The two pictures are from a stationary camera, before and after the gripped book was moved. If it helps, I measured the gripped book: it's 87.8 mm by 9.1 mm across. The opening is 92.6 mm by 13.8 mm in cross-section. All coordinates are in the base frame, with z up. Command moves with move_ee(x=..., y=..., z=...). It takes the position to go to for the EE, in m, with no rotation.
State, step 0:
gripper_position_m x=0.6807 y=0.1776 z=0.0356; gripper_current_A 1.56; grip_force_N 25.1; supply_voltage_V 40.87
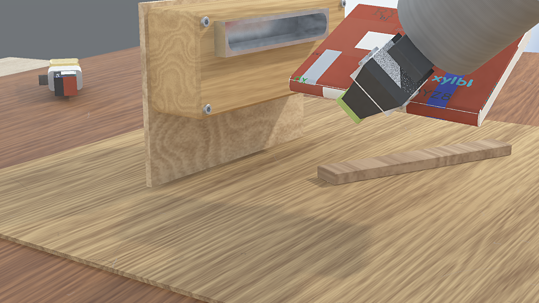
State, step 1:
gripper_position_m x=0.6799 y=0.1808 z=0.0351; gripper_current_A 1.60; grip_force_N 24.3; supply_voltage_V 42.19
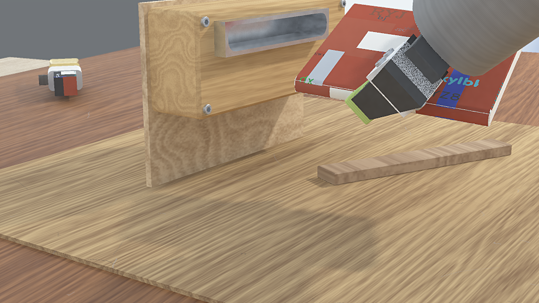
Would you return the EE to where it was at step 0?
move_ee(x=0.6807, y=0.1776, z=0.0356)

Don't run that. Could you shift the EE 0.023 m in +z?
move_ee(x=0.6799, y=0.1808, z=0.0581)

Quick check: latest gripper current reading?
1.60 A
